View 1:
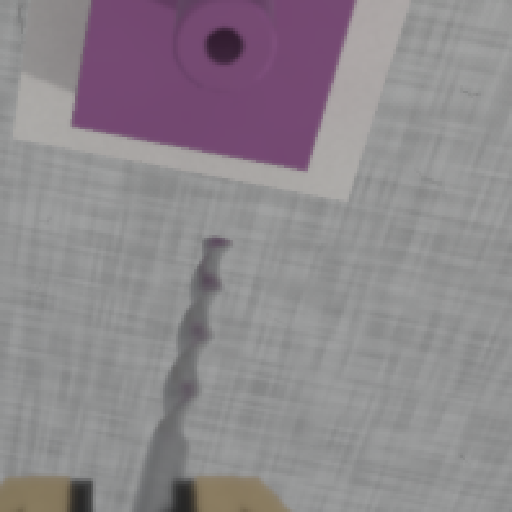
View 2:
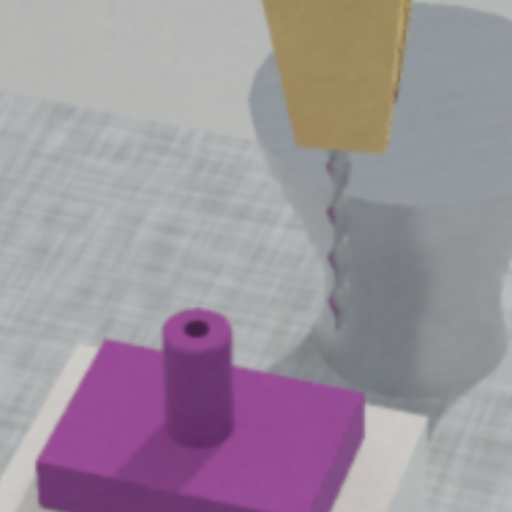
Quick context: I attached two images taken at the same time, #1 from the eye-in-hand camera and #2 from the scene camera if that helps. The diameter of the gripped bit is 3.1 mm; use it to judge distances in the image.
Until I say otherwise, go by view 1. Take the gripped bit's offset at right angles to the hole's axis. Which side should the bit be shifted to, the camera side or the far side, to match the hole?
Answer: The camera side, 19 mm.
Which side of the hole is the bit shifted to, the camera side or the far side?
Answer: The far side, 19 mm.
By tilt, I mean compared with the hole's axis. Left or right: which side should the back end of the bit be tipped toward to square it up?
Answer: Right
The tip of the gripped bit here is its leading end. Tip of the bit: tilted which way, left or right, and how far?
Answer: 5.9° to the right
